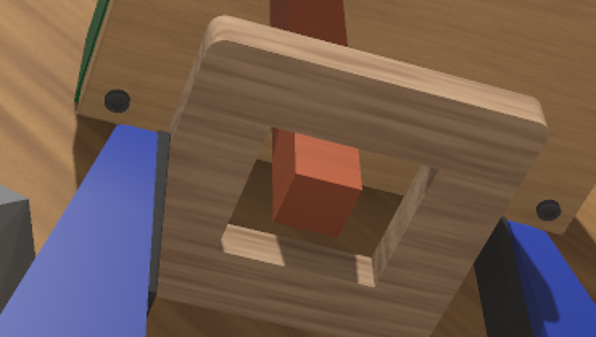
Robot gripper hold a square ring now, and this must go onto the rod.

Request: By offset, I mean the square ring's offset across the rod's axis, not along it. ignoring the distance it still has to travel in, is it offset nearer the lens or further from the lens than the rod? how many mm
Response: nearer the lens, 5 mm
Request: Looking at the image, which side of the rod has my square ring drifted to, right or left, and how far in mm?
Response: Right, 1 mm
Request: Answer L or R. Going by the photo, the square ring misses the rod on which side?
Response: R
